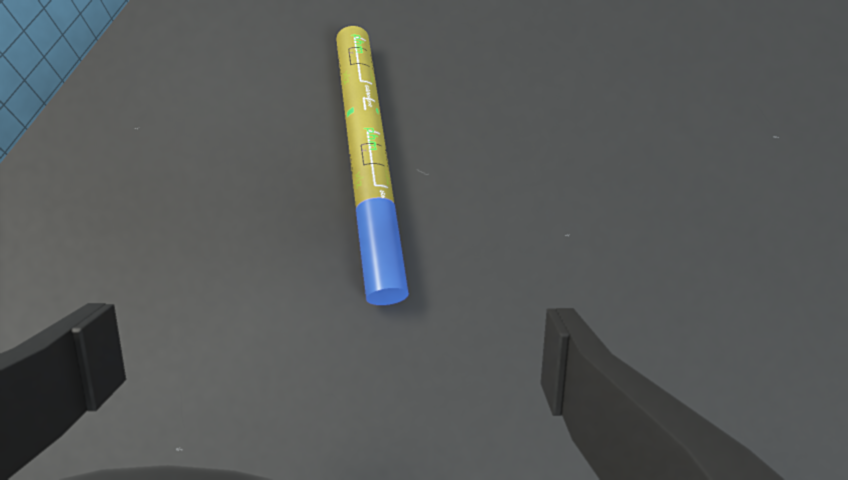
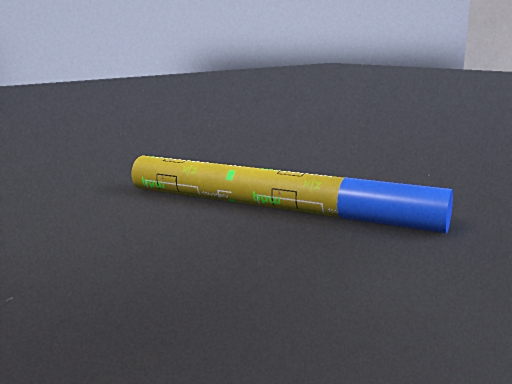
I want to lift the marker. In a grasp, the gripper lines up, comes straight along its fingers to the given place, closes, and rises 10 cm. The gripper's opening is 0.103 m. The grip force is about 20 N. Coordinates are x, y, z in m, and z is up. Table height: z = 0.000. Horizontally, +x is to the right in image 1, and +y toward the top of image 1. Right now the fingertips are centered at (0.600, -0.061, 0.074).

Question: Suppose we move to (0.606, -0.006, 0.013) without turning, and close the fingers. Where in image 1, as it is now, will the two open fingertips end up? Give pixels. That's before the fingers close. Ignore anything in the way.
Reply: (245, 253) and (511, 256)

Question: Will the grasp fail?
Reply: No.
